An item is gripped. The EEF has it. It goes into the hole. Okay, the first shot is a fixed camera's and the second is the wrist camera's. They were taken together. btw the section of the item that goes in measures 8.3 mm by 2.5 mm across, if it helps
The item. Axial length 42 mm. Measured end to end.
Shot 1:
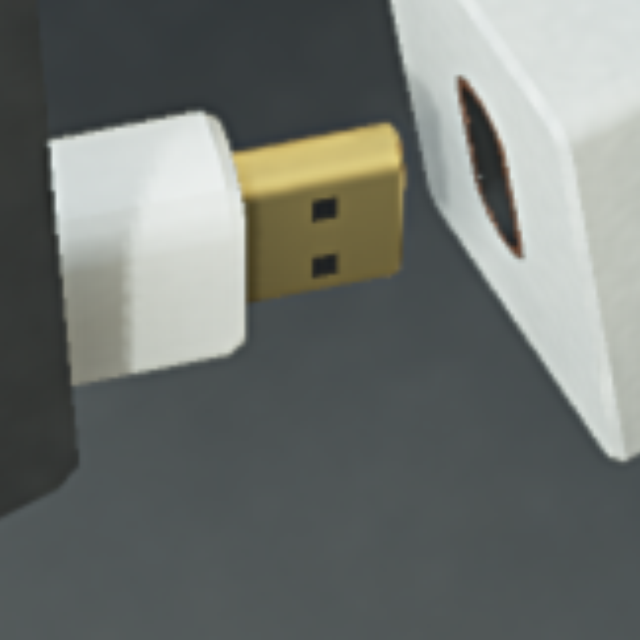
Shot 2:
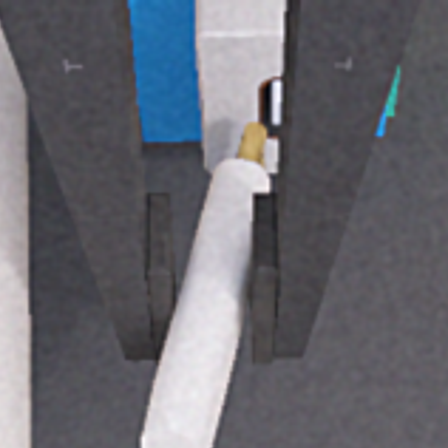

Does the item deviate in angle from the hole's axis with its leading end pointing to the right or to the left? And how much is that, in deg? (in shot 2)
13 degrees right
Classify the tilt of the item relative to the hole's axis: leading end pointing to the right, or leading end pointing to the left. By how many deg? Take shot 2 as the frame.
13 degrees right
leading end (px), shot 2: (254, 149)
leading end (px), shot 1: (396, 197)
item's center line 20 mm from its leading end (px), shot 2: (217, 289)
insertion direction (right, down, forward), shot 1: [0.87, -0.43, 0.24]
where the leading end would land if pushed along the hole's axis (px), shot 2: (253, 125)
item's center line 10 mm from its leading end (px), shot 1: (155, 245)
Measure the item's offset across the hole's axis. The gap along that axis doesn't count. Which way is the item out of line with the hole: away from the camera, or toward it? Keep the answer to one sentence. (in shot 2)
It is out of line away from the camera.
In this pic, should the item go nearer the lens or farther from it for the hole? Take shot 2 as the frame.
Nearer
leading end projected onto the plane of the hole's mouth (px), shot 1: (467, 161)
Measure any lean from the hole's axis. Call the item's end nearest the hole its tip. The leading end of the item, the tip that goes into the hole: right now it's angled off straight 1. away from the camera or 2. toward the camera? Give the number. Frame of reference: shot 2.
1
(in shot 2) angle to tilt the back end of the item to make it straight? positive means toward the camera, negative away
-9°
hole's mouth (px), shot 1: (490, 167)
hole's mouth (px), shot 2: (276, 109)
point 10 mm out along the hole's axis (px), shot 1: (270, 278)
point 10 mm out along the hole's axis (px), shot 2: (279, 187)
